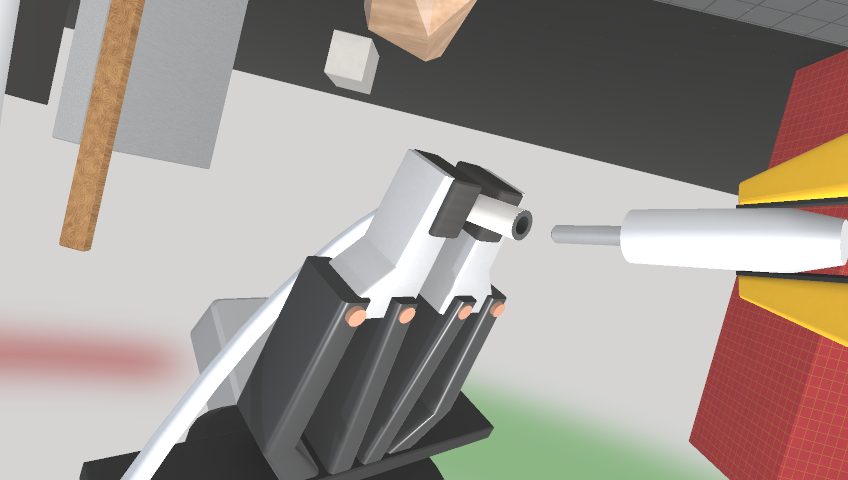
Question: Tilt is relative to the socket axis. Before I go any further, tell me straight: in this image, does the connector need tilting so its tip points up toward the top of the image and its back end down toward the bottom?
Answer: Yes
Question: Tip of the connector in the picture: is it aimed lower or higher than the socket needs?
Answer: lower
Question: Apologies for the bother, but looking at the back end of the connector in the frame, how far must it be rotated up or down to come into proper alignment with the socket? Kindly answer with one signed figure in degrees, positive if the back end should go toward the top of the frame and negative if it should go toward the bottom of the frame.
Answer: -15.6°
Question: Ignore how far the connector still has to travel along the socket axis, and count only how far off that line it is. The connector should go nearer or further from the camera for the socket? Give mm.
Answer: Nearer, 5 mm.
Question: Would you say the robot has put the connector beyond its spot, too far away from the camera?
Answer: Yes
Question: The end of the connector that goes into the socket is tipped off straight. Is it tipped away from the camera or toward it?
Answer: away
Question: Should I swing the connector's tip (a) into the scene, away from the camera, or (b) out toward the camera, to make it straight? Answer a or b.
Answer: b
